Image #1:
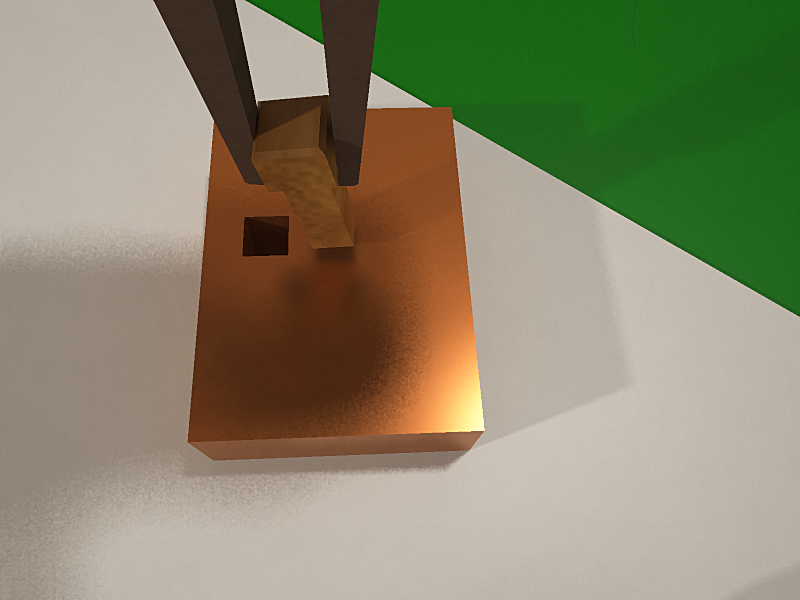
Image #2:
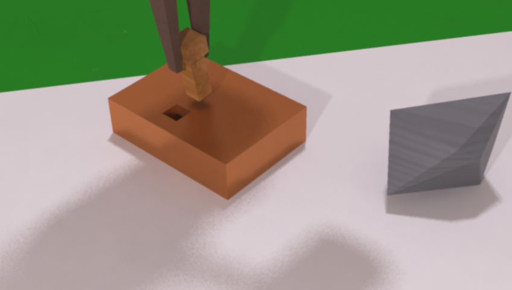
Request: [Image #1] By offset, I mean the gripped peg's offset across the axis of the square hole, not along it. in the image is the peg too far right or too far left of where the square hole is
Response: too far right

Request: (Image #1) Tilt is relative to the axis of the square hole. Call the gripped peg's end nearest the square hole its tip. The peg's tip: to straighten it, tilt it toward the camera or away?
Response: Away, by 2°.

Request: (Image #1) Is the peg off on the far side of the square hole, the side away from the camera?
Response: No

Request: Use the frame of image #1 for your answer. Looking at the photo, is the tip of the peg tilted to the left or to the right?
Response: To the right.

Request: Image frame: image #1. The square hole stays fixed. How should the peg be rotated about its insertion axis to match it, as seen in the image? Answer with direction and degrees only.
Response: counterclockwise 3 degrees

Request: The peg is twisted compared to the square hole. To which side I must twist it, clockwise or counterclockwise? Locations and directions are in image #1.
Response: Counterclockwise

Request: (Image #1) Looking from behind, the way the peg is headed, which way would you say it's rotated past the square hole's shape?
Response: Clockwise.
